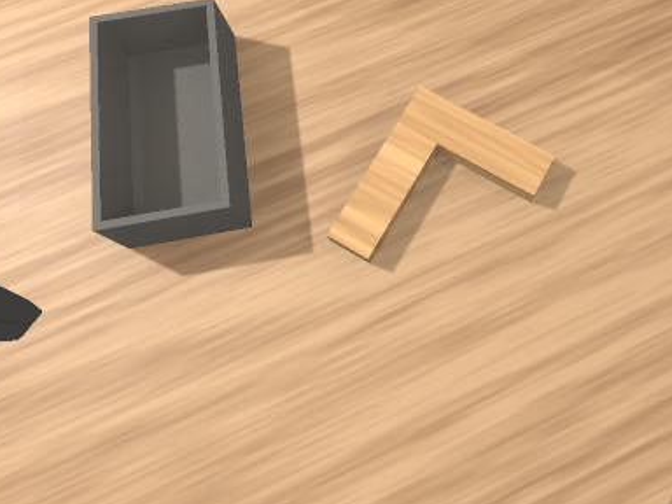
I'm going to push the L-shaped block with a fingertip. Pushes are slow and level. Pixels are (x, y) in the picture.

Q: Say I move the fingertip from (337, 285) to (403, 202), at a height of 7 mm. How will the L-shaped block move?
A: It slides along with almost no turn.
